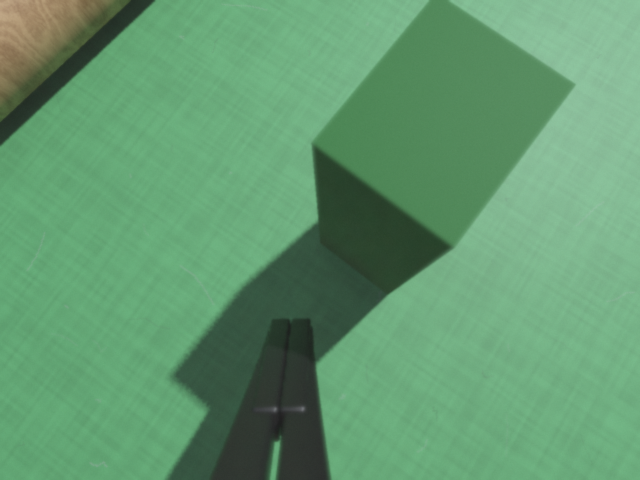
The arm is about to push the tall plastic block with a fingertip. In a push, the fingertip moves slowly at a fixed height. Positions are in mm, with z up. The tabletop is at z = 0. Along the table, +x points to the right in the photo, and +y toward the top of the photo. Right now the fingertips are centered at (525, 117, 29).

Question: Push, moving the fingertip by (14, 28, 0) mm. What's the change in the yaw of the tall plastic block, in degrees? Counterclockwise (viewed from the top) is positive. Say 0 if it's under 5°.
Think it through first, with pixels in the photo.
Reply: The push goes from (291, 331) to (343, 230).
In the photo, it goes mostly up.
The center of mass is at (404, 190). Projected to the push's height, it's at (396, 206).
The push's line passes left of the center of mass.
Pushing up, left of the center of mass, turns it clockwise.
Answer: -10

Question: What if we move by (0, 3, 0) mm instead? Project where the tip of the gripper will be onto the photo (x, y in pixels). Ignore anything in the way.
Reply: (291, 319)

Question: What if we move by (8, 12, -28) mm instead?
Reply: (322, 295)
